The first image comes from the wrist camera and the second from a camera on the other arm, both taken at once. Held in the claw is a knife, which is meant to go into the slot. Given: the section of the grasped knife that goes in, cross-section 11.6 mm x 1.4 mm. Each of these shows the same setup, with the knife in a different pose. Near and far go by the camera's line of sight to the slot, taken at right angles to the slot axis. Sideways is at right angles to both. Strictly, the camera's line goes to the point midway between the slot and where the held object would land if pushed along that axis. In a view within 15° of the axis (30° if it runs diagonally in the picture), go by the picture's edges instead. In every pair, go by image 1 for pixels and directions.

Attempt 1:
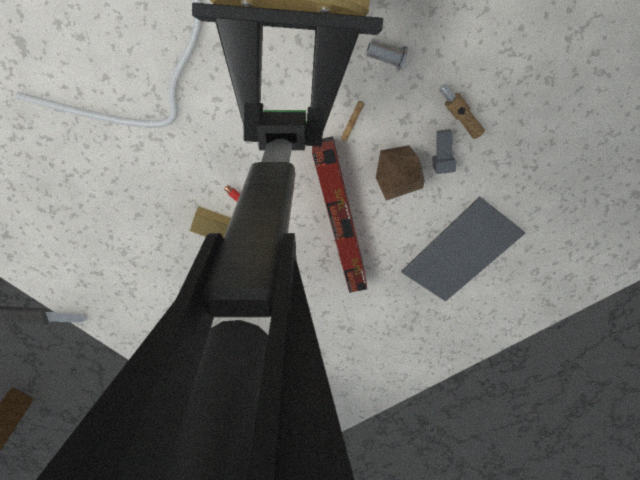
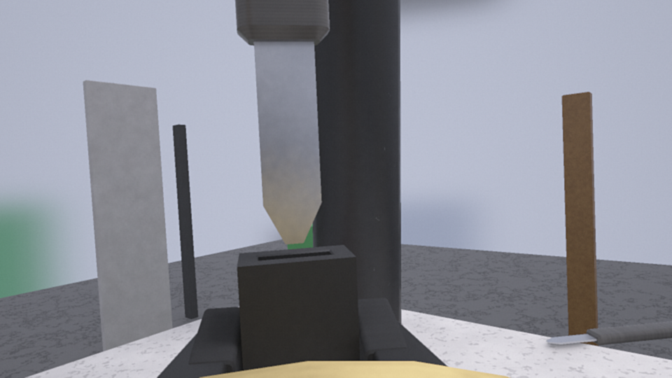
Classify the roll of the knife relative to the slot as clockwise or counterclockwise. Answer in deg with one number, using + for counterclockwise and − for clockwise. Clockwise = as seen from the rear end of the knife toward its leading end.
0
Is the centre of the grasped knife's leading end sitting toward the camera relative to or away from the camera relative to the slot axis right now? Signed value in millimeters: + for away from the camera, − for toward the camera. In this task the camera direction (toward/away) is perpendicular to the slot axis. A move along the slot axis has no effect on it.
0.0
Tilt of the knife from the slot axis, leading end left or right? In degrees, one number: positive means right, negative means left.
0
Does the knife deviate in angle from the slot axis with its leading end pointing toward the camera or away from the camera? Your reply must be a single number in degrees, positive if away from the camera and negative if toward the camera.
0
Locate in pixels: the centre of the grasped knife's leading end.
(280, 139)

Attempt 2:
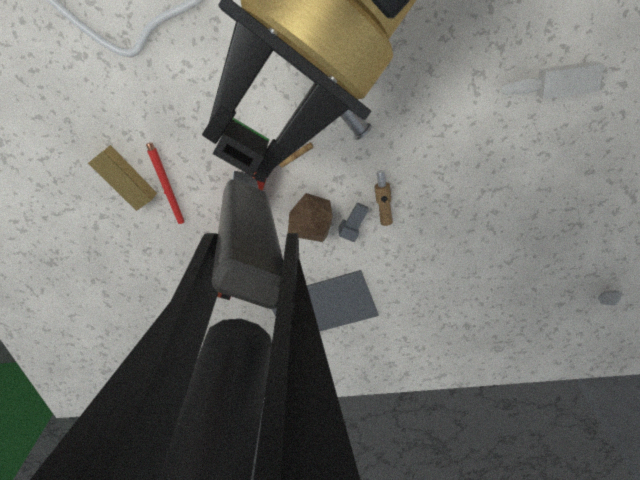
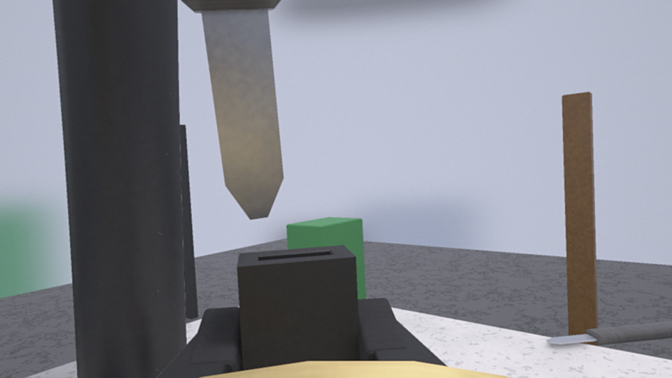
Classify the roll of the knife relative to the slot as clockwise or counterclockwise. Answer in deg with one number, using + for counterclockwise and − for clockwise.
6
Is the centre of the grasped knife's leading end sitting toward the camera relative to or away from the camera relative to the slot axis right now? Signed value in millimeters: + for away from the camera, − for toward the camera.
4.1
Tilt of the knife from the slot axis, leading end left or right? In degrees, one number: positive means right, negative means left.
-4
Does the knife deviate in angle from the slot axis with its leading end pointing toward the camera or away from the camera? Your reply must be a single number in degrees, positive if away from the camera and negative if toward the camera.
13
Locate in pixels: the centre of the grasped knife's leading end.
(244, 173)

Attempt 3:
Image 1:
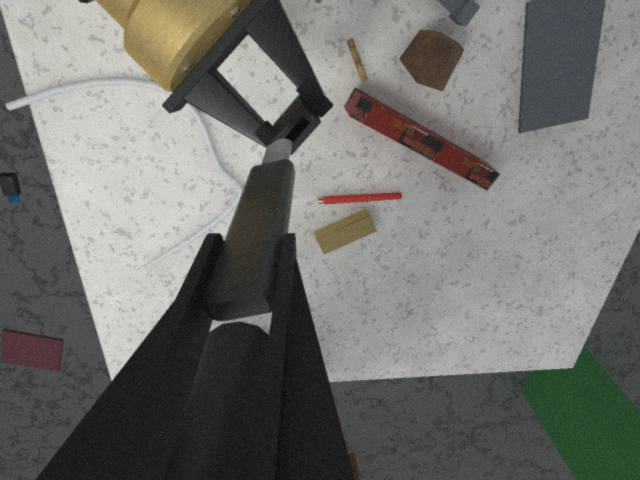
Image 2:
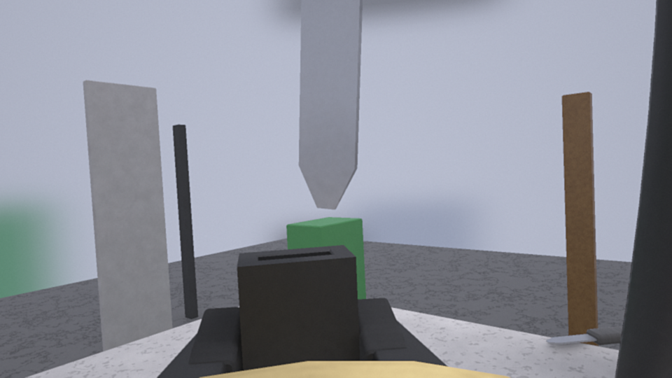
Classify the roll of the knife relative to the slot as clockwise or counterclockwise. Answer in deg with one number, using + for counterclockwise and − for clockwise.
-34
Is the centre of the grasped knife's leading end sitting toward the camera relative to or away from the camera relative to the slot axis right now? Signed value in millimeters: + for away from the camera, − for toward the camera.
0.7
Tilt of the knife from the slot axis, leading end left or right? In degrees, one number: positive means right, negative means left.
5
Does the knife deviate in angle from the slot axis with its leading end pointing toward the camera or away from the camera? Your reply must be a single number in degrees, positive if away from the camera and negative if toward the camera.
0
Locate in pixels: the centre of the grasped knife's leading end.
(280, 139)

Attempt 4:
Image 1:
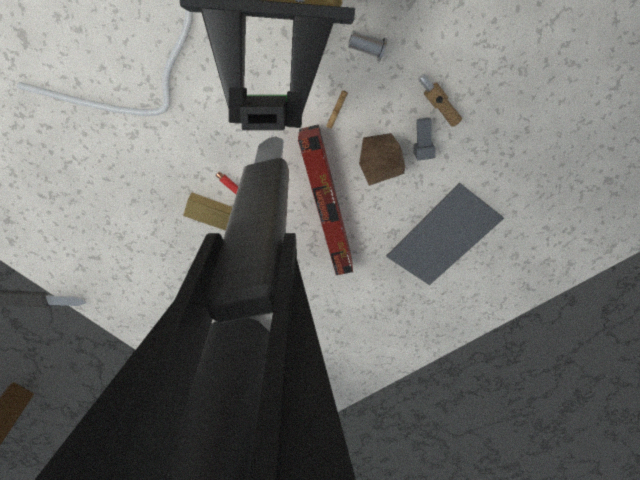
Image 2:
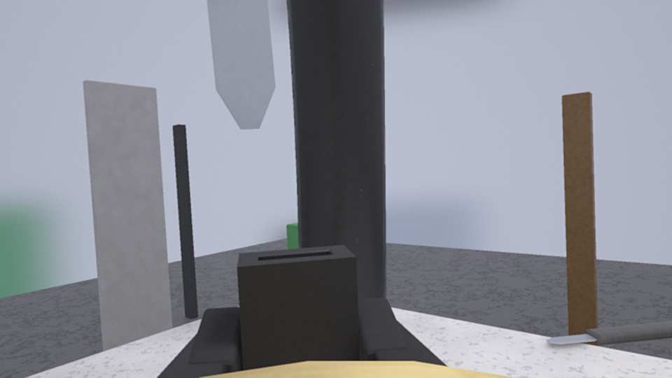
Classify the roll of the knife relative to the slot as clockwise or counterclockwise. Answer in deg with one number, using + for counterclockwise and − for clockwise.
13
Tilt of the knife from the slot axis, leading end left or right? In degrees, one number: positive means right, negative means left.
-2
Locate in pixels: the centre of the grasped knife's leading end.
(272, 137)

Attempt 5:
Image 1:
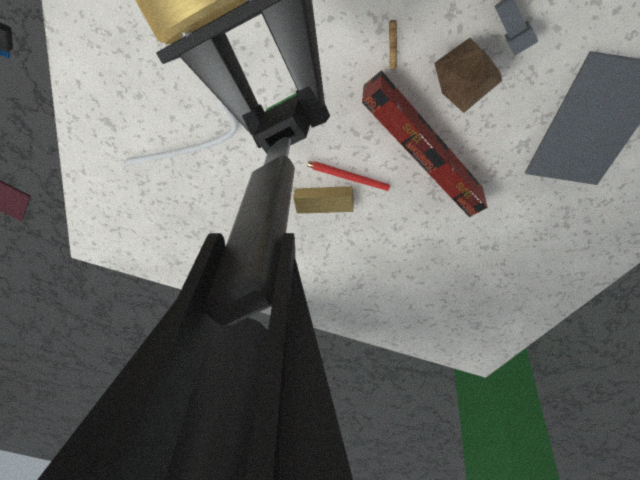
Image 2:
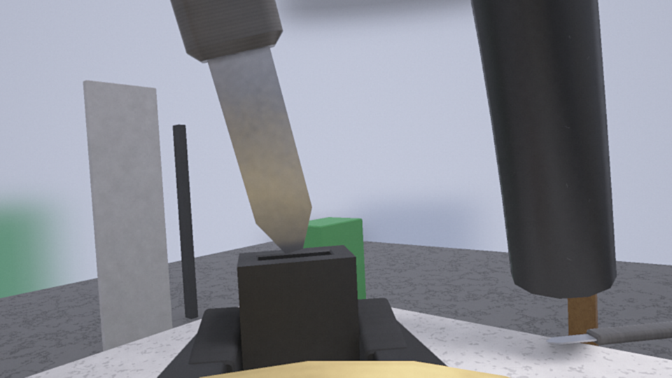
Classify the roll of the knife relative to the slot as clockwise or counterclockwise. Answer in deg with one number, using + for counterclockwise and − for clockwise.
0
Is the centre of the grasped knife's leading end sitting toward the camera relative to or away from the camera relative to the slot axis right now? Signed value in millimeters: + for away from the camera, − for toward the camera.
0.7
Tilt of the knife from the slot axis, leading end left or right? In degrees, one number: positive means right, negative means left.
-2
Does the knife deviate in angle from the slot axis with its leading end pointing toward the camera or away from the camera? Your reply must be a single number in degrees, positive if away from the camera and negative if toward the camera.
14
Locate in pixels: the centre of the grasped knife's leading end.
(280, 139)
